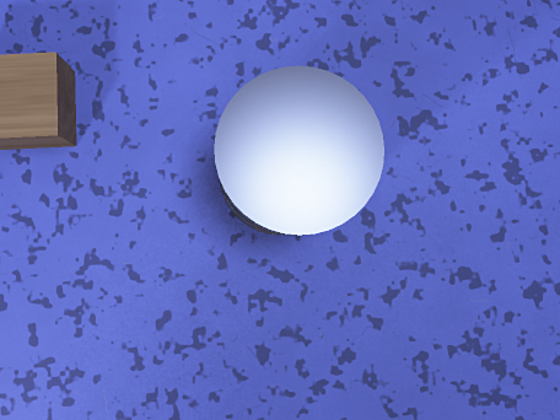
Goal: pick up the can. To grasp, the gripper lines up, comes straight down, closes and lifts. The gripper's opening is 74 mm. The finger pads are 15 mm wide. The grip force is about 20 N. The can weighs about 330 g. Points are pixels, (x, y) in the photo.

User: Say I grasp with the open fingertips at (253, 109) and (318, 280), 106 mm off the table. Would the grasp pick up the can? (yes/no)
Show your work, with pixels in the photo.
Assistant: Way in: a finger hits the can at (239, 106).
Answer: no
